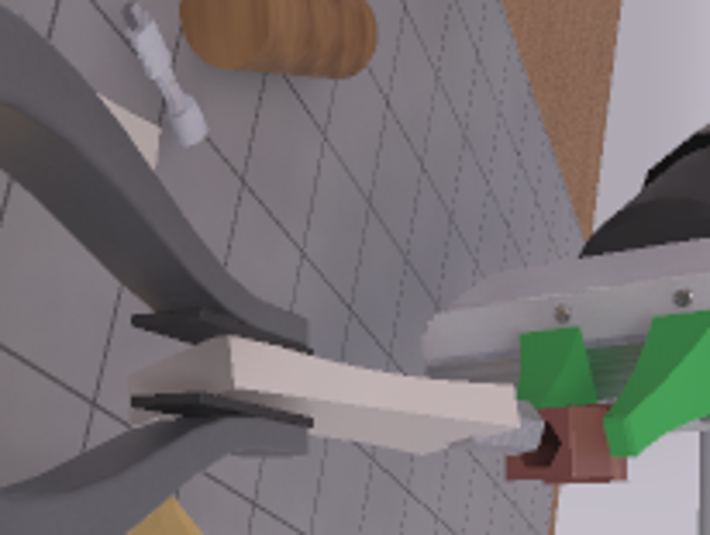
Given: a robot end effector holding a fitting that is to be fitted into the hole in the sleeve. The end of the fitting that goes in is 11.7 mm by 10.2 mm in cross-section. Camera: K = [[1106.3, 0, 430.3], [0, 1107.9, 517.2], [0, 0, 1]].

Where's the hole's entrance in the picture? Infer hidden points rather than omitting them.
(537, 444)
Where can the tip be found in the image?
(523, 429)
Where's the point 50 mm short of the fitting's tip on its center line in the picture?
(362, 406)
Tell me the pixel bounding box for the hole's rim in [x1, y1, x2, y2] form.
[515, 420, 560, 468]
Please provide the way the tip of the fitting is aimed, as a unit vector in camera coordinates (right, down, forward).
[0.63, 0.02, 0.78]
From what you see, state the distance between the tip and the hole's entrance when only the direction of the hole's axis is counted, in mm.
16.0 mm
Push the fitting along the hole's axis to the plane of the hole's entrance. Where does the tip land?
(556, 429)
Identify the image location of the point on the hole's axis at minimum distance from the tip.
(502, 444)
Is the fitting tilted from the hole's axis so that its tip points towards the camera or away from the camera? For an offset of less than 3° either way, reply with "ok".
Towards
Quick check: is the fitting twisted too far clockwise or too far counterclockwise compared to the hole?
counterclockwise
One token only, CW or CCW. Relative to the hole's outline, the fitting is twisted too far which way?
CCW
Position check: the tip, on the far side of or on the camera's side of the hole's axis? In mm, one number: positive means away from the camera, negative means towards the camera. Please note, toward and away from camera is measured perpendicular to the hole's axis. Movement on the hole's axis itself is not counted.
-4.8
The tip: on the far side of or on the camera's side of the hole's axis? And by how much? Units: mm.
Camera's side, 4.8 mm
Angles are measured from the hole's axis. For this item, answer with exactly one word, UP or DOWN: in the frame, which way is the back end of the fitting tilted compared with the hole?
UP
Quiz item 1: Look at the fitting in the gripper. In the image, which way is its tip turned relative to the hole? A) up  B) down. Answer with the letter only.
B
